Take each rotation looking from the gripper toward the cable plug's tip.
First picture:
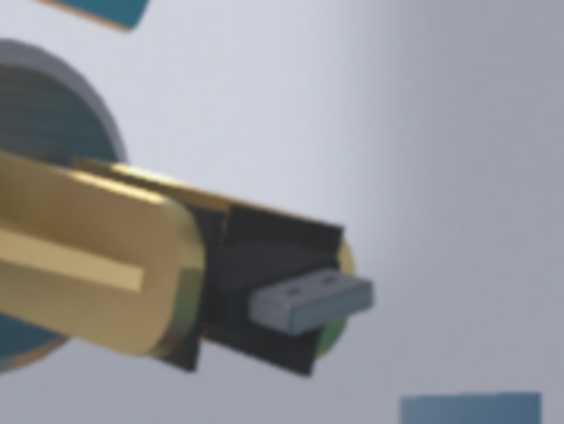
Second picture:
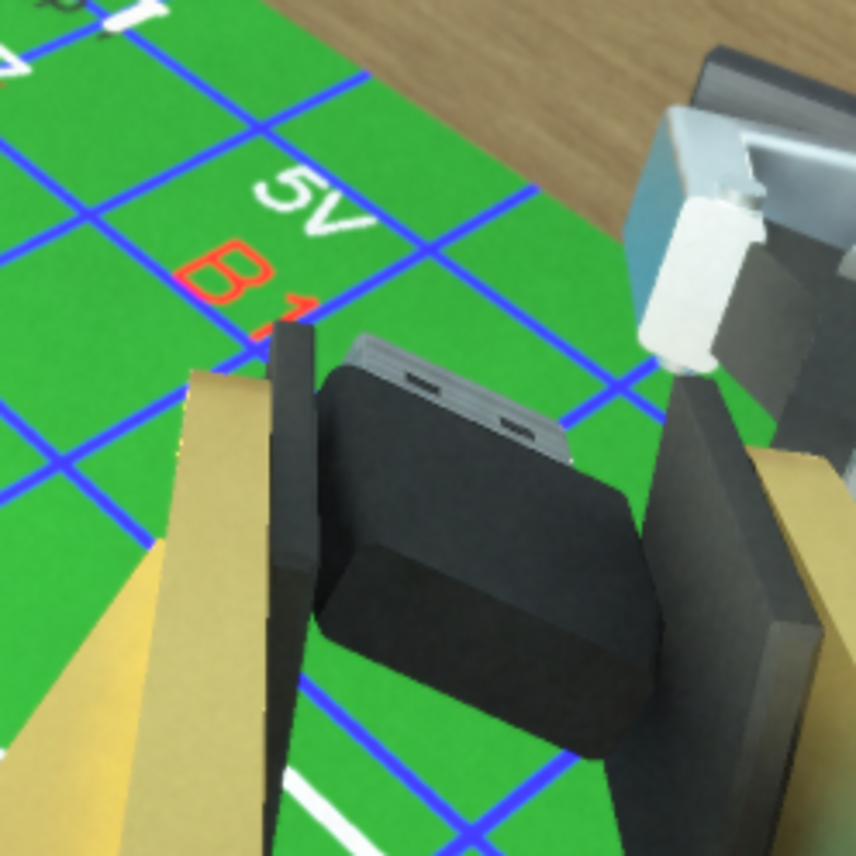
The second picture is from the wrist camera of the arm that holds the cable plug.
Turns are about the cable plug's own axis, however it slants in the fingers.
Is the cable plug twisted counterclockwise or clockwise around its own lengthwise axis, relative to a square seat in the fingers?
clockwise
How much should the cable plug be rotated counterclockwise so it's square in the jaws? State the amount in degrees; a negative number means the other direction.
19
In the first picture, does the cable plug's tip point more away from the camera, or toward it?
toward
